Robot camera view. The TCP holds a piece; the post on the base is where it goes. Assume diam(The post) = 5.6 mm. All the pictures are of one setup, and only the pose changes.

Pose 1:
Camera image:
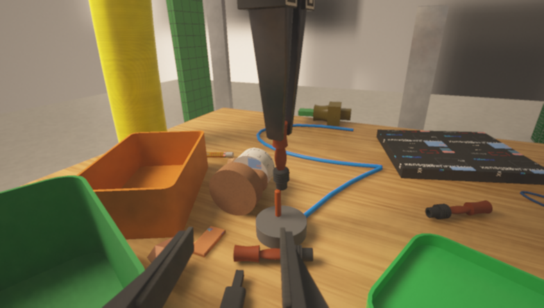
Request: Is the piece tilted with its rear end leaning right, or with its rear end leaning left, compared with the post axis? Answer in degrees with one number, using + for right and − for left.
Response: -1
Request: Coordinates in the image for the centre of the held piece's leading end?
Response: x=281, y=187
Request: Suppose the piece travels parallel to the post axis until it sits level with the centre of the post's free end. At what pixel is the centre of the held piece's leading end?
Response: x=281, y=188

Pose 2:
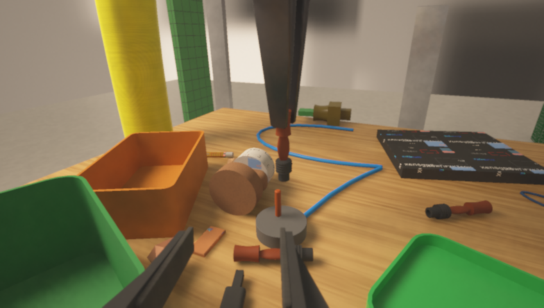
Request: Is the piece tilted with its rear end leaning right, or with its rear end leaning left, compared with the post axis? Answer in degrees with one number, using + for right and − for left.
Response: 0
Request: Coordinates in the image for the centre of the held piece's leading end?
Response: x=283, y=179
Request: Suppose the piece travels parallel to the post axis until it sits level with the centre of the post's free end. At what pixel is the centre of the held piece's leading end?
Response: x=283, y=188

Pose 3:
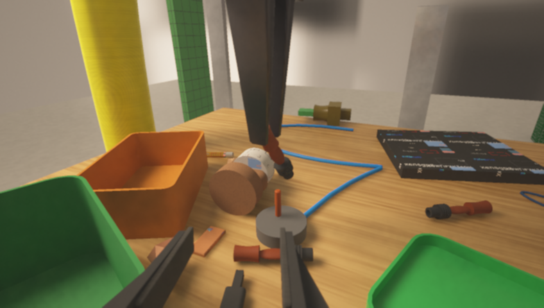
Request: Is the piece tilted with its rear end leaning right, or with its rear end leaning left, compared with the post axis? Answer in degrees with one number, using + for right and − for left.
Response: -19
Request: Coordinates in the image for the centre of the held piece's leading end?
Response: x=288, y=174
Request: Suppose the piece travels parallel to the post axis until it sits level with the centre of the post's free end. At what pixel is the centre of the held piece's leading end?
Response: x=288, y=187

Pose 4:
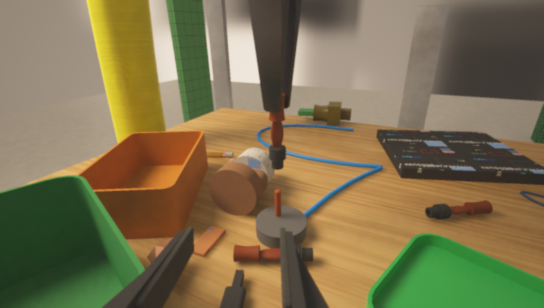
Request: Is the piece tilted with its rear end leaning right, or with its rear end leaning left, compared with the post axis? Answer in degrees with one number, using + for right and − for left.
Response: 0
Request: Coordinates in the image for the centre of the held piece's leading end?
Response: x=277, y=167
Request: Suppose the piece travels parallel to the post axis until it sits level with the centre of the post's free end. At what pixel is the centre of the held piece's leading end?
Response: x=277, y=190

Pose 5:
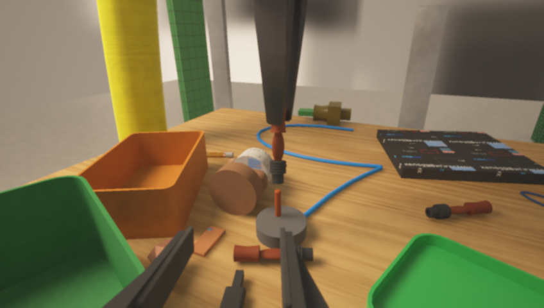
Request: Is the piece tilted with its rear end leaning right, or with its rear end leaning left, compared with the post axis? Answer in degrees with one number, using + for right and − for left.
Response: 1
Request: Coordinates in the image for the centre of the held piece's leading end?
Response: x=277, y=182
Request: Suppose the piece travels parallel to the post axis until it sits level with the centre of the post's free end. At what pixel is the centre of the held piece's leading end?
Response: x=278, y=194

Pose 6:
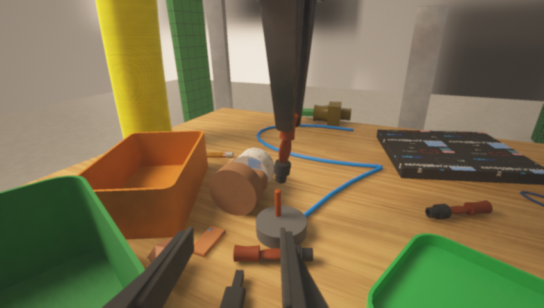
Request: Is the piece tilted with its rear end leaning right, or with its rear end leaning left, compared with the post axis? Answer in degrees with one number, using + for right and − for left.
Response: 8
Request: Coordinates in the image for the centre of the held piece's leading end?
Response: x=280, y=180
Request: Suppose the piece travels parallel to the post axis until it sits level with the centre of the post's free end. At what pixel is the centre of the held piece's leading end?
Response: x=280, y=187

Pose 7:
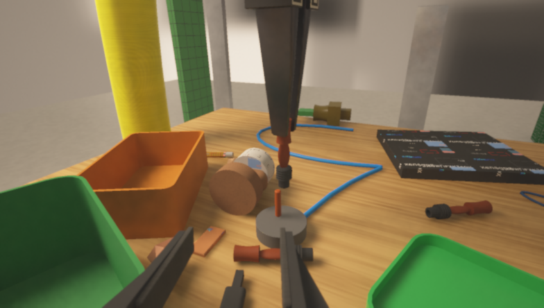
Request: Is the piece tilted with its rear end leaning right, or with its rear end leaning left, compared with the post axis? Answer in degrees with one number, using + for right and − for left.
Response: 0
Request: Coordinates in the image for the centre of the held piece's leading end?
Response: x=284, y=185
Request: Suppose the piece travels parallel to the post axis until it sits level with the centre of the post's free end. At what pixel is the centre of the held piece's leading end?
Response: x=284, y=186

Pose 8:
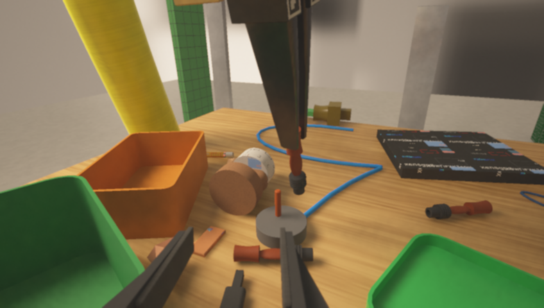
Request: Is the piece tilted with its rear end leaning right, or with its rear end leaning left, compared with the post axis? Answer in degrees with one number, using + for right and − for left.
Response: -6
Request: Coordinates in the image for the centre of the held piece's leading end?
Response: x=299, y=191
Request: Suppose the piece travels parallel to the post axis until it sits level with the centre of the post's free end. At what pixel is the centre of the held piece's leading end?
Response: x=299, y=192
